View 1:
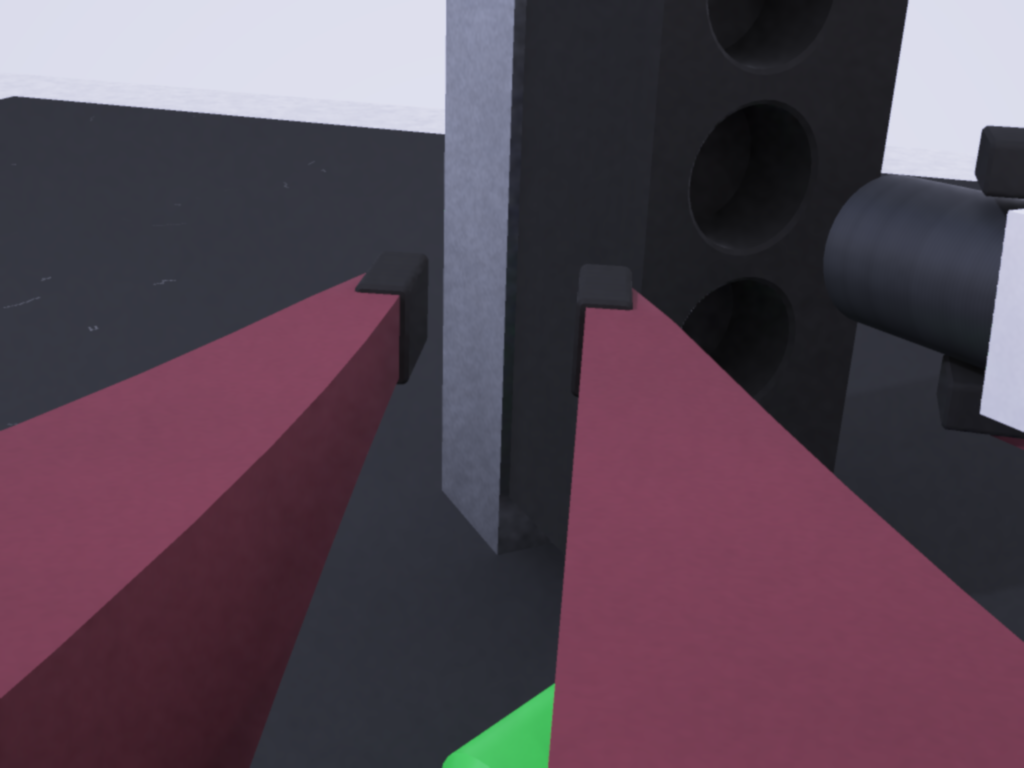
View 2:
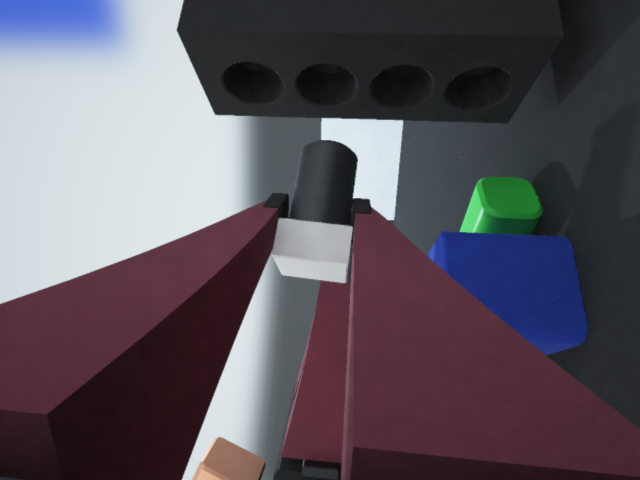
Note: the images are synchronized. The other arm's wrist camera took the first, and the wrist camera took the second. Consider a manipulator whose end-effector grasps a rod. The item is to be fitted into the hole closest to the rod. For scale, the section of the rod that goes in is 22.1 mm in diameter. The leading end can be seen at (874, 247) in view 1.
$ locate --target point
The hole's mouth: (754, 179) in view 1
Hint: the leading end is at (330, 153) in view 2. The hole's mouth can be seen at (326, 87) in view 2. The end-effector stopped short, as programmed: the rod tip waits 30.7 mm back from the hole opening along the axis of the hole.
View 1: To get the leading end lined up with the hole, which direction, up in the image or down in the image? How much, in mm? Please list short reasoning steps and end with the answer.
Leading end at (874, 247), hole at (754, 179)
Gap along the axis ≈ 30.7 mm
Pushed straight in, it lands at (749, 198)
Its miss has a component of 19.1 px down in the image
Scale that way ≈ 6.08 px/mm
Offset = 19.1 / 6.08 = 3.1 mm
Answer: up, 3.1 mm

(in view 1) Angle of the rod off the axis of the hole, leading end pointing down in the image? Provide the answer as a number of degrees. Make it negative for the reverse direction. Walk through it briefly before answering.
Leading end at (874, 247)
20 mm back along its center line: (979, 277)
If it were straight, that would be at (977, 288)
The difference has a component of 11.1 px up in the image
At about 7.74 px/mm, that's 11.1 / 7.74 = 1.4 mm
Its back end leans asin(1.4 / 20) = 4° that way, so its leading end points down in the image
Answer: 4

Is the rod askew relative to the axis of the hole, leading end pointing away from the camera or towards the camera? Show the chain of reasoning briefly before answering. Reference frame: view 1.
Leading end at (874, 247)
20 mm back along its center line: (979, 277)
If it were straight, that would be at (977, 288)
The difference has a component of 3.2 px towards the camera
At about 5.03 px/mm, that's 3.2 / 5.03 = 0.6 mm
Its back end leans asin(0.6 / 20) = 2° that way, so its leading end points away from the camera
Answer: away
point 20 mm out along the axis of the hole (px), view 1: (832, 208)
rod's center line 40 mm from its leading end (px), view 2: (314, 250)
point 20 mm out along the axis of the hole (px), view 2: (323, 128)
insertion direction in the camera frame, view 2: [0.06, -0.94, 0.34]
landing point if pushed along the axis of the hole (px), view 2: (334, 88)

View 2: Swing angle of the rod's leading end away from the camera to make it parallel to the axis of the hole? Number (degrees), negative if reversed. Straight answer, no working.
1

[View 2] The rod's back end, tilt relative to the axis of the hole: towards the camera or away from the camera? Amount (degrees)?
away, 1 deg
